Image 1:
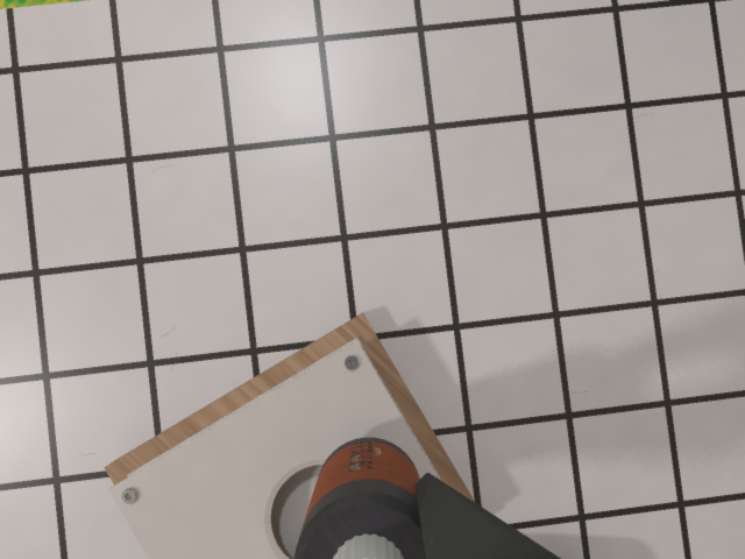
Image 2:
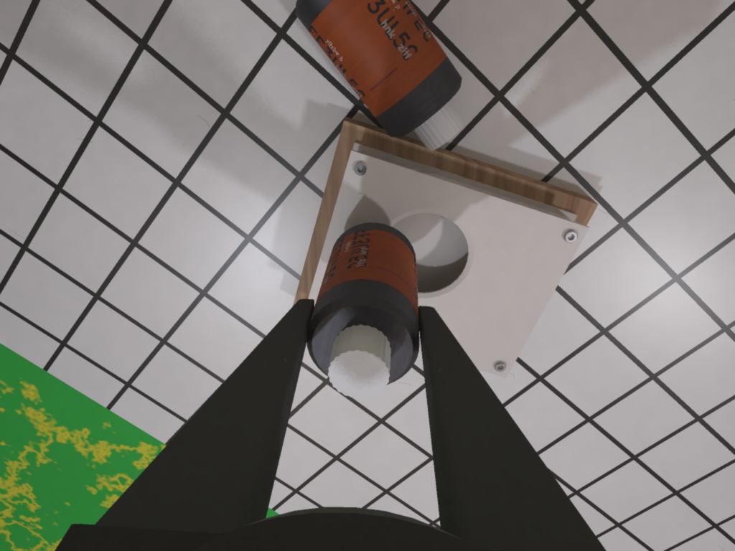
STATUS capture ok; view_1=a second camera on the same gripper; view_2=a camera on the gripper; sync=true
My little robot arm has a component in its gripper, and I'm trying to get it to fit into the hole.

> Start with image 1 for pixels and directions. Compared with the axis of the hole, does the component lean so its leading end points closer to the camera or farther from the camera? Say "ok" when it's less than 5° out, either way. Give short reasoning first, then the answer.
Leading end at x=368, y=488
30 mm back along its center line: x=368, y=523
If it were straight, that would be at x=371, y=527
The difference has a component of 3.3 px closer to the camera
At about 3.75 px/mm, that's 3.3 / 3.75 = 0.9 mm
Its rear end leans asin(0.9 / 30) = 2° that way, so its leading end points farther from the camera
So: ok
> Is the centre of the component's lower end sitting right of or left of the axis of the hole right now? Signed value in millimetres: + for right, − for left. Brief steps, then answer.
Leading end at x=368, y=488, hole at x=323, y=518
Gap along the axis ≈ 10.6 mm
Pushed straight in, it lands at x=368, y=477
Its miss has a component of 42.3 px right
Scale that way ≈ 2.9 px/mm
Offset = 42.3 / 2.9 = 14.6 mm
So: +14.6
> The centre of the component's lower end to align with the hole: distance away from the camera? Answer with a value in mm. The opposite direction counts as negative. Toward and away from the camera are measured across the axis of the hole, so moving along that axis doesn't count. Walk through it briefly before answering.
Image 1: leading end at x=368, y=488, hole at x=323, y=518
Image 2: leading end at x=373, y=260, hole at x=424, y=255
Let g be the gap along the axis, d the offset away from image 1's camera, and s the offset to the right in image 1
s ≈ 14.6 mm
In image 1 it looks -10.8 mm out along the axis: 0.38 g + 0.92 d - 0.09 s = -10.8
In image 2 it looks -0.3 mm out along the axis: 0.41 g - 0.47 d - 0.78 s = -0.3
Solving: g = 10.3 mm, d = -14.6 mm
So: +14.6
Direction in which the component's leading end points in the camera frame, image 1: [-0.01, 0.06, 1.00]
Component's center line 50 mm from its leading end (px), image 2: x=364, y=332
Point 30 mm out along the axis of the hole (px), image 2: x=427, y=289
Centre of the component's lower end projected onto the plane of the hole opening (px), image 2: x=374, y=249
